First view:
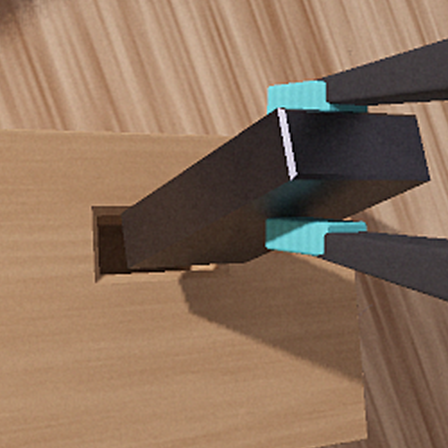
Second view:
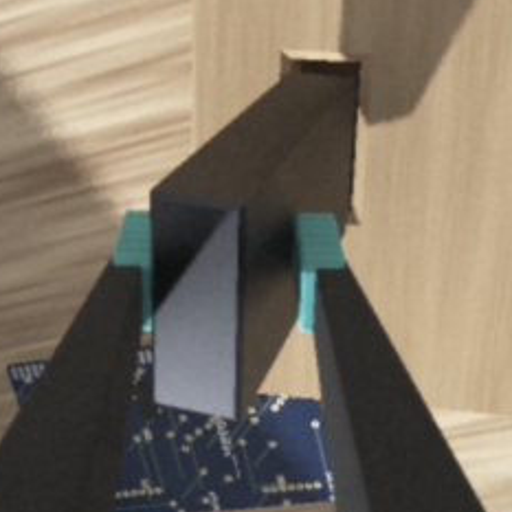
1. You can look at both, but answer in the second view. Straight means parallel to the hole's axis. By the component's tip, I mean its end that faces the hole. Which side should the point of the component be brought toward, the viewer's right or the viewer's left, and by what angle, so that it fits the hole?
The viewer's left, 11°
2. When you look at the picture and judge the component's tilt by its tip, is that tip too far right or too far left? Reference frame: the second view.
The tip is too far right.
